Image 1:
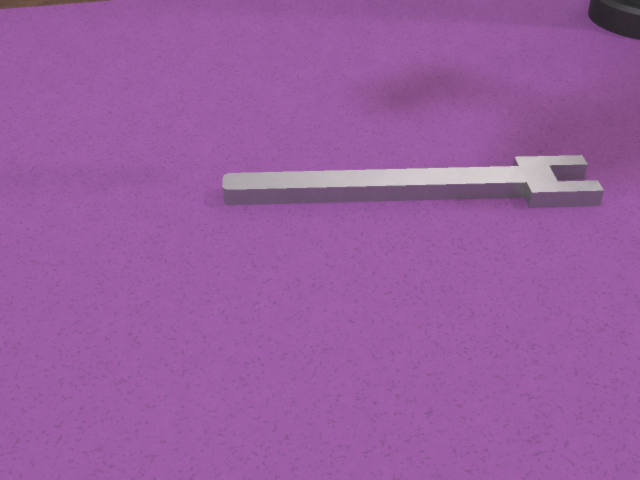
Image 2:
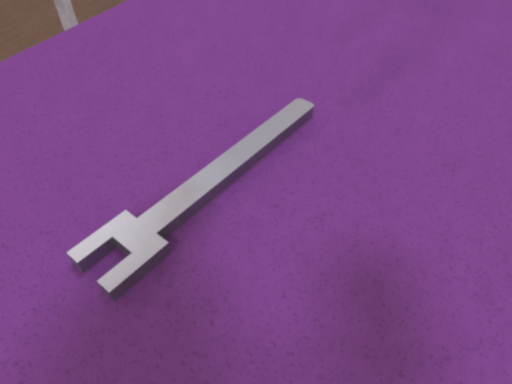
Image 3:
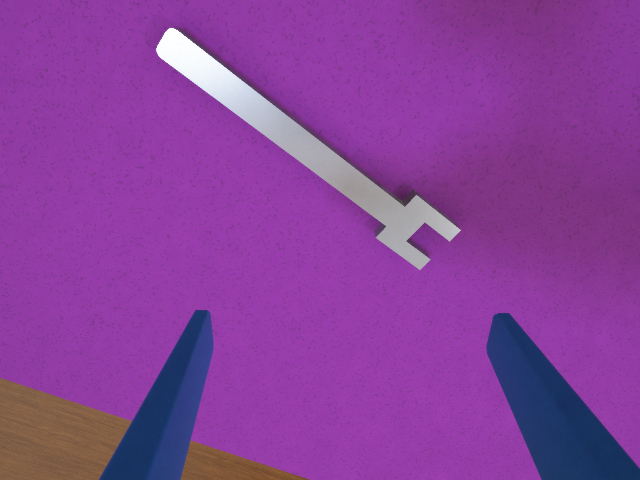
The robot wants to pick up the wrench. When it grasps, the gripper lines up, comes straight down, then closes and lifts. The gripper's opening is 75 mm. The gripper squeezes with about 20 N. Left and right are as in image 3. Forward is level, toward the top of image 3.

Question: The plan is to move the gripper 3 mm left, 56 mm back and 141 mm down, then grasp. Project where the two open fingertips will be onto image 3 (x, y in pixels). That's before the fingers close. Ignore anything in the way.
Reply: (263, 253) and (390, 255)

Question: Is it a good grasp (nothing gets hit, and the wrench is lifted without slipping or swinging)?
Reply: No

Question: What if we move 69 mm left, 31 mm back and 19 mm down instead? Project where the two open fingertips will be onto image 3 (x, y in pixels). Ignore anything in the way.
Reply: (24, 369) and (250, 371)

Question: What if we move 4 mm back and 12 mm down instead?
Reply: (221, 313) and (474, 316)
